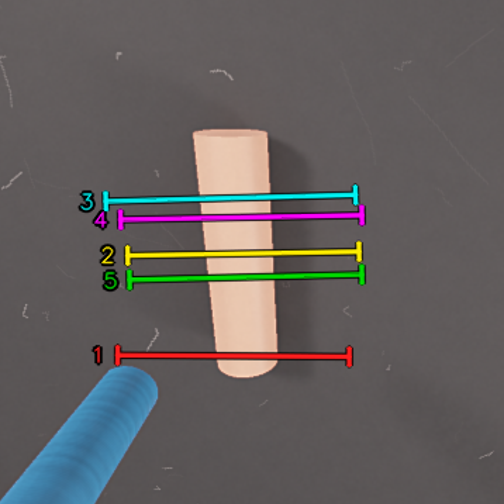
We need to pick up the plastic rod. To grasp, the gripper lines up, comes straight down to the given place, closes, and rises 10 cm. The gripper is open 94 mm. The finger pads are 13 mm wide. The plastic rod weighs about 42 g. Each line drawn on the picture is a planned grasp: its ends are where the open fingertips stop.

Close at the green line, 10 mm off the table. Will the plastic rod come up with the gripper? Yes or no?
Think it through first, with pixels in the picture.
Open fingertips: (129, 279) and (361, 274)
Way in: clear.
The fingers overlap it by 15 mm from their tips.
Width at the pads: 24 mm
Once gripped, the pads press on it head-on.
Weight: about 42 g
Center of mass: (240, 258), 9 mm horizontally from the middle of where it's gripped
The pads can hold that.
Answer: Yes
